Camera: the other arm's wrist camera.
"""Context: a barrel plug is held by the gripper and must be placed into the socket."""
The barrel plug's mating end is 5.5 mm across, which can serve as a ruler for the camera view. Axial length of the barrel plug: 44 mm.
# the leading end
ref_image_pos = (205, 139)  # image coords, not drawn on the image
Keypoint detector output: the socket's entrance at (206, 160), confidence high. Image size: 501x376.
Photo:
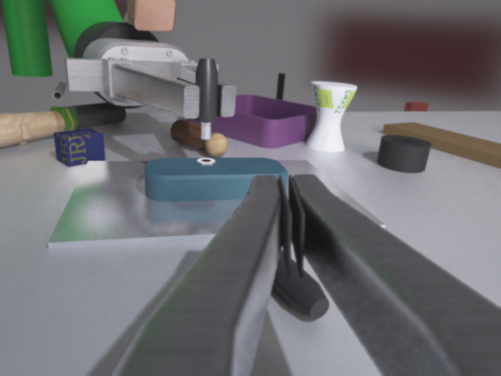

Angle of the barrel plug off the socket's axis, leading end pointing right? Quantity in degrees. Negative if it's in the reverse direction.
+1
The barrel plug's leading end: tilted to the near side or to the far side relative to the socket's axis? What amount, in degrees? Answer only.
near side, 2 degrees
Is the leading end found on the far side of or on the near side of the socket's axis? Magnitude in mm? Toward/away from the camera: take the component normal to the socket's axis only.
near side, 4 mm
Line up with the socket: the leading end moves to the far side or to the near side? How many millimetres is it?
far side, 4 mm
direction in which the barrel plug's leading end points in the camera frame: [-0.06, 0.94, 0.34]
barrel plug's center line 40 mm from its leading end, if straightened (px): (207, 66)
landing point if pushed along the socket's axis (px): (205, 162)
